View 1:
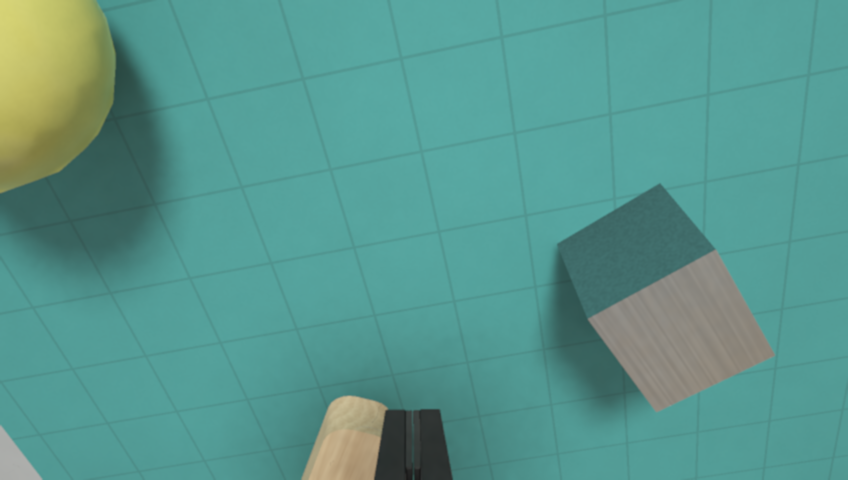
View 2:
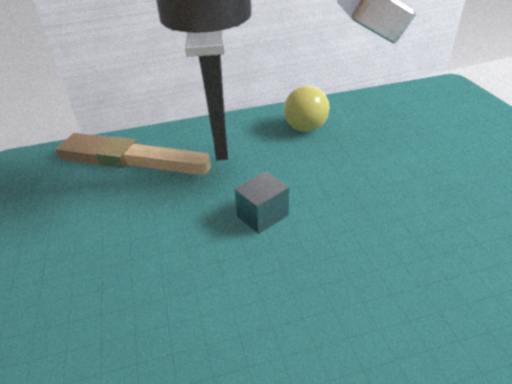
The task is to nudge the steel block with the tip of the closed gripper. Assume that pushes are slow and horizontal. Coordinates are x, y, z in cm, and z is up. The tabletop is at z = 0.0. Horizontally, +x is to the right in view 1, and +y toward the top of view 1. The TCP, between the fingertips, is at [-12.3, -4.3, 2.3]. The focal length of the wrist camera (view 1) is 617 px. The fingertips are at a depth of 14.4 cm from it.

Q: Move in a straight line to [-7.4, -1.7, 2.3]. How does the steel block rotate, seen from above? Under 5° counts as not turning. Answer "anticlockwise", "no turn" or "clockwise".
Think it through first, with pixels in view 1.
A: The push goes from [412, 425] to [640, 333].
In view 1, it goes mostly right.
The center of mass is at [658, 295]. Projected to the push's height, it's at [672, 318].
The push's line passes through the center of mass.
Pushing right, through the center of mass, slides it with almost no turn.
Answer: no turn

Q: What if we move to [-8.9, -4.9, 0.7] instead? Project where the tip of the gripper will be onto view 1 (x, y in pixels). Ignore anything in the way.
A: [544, 394]
